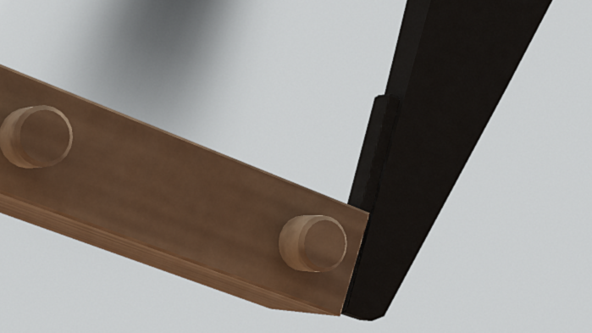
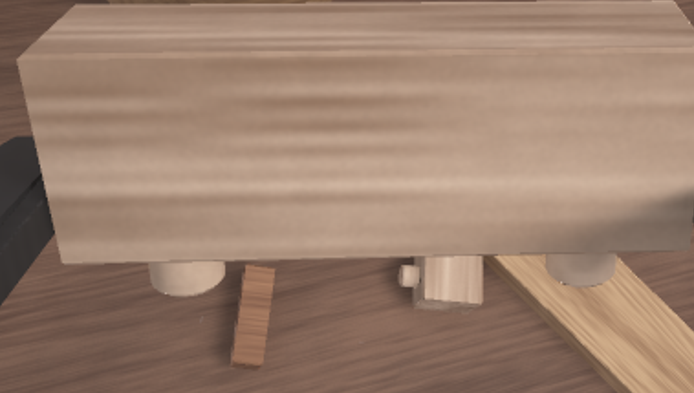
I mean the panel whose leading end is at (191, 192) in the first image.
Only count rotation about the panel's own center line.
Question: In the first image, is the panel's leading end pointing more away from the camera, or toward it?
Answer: Toward
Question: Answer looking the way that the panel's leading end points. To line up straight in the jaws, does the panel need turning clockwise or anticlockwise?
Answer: Clockwise
